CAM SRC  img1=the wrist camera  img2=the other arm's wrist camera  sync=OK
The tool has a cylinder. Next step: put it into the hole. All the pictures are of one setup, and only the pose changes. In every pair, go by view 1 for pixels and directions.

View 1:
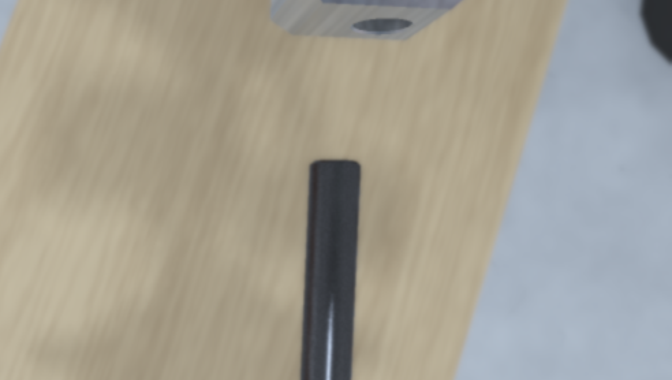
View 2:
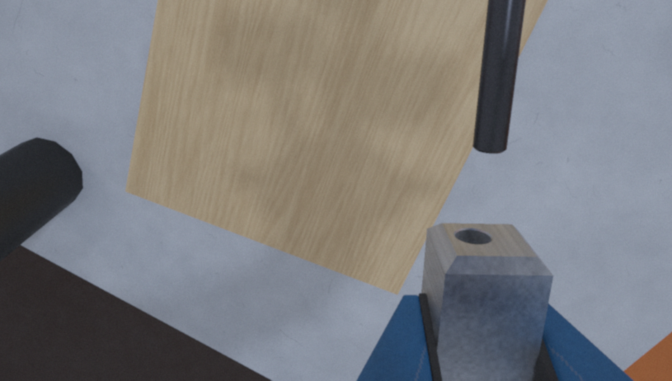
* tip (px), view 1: (335, 161)
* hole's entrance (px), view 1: (382, 26)
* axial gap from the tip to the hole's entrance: 14.9 mm

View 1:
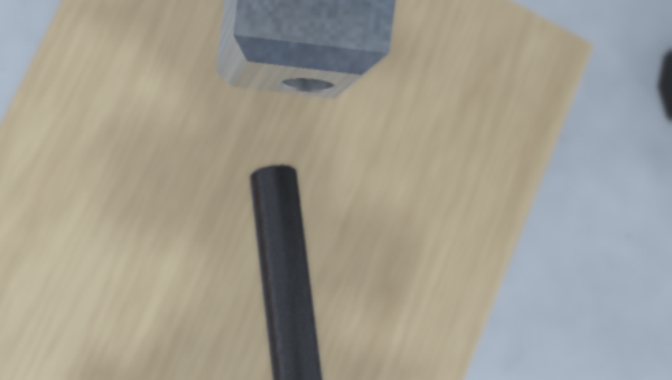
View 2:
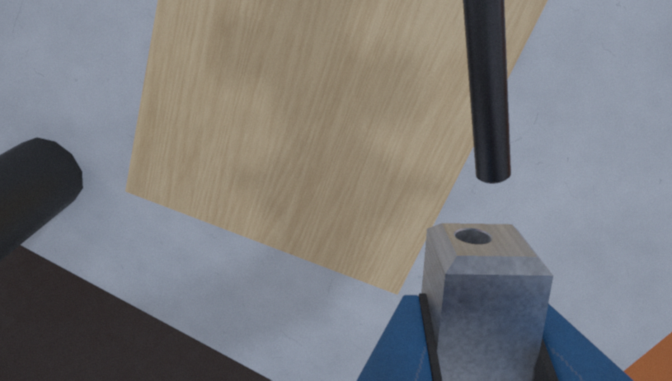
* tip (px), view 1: (272, 170)
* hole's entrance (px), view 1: (307, 85)
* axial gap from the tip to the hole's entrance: 11.2 mm

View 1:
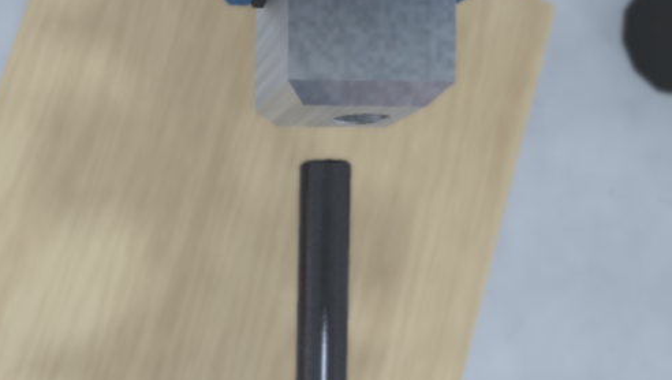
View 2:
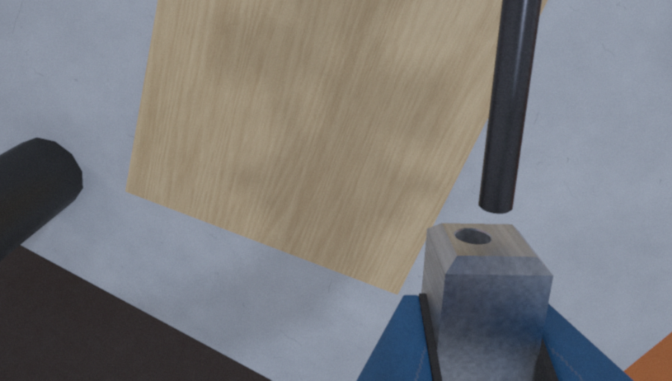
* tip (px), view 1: (325, 161)
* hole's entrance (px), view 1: (361, 119)
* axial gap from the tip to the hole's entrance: 4.9 mm

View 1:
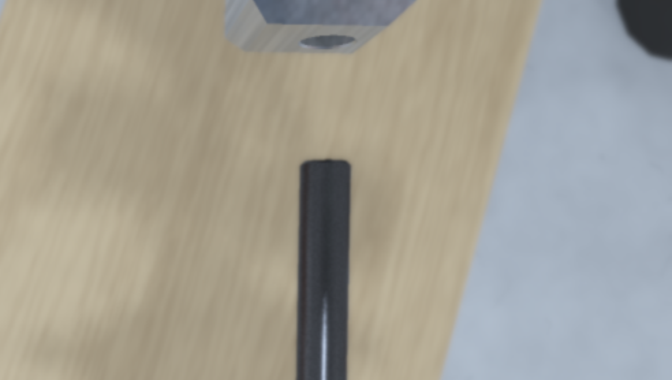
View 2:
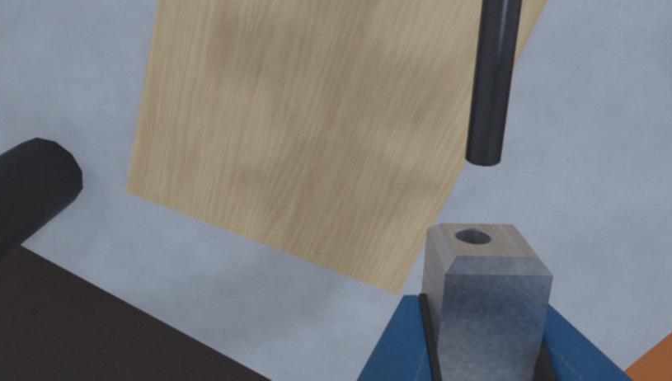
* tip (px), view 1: (325, 161)
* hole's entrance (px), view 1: (327, 42)
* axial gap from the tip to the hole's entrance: 14.5 mm

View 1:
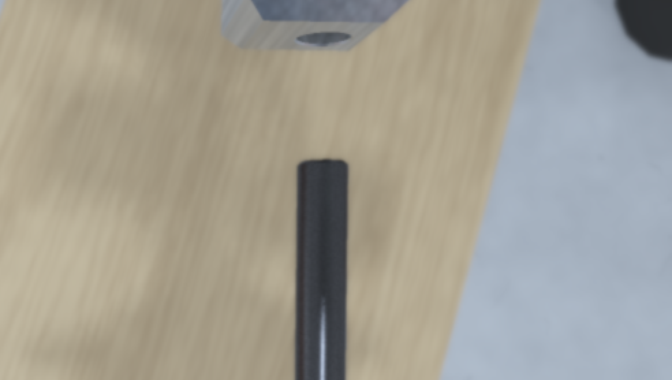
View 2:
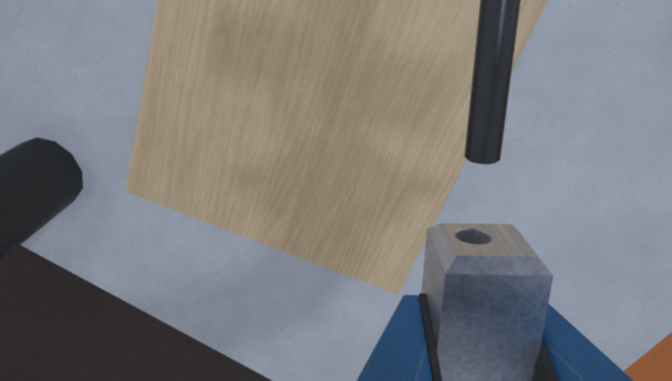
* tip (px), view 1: (322, 161)
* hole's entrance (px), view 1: (323, 39)
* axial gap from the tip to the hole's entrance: 14.9 mm

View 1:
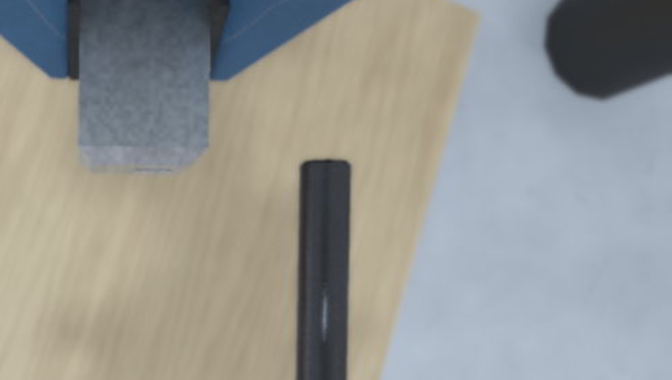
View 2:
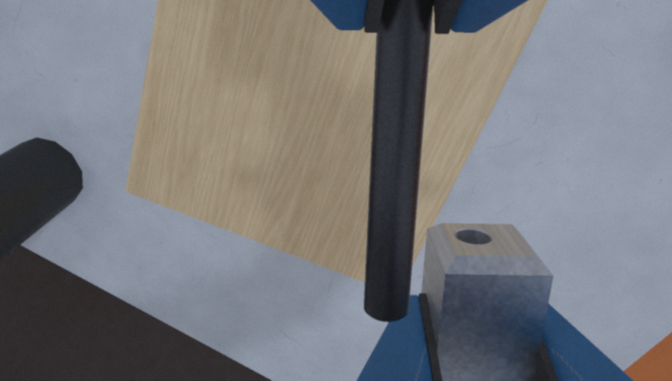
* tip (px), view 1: (325, 161)
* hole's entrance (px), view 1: (152, 170)
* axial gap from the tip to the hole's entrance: 1.3 mm
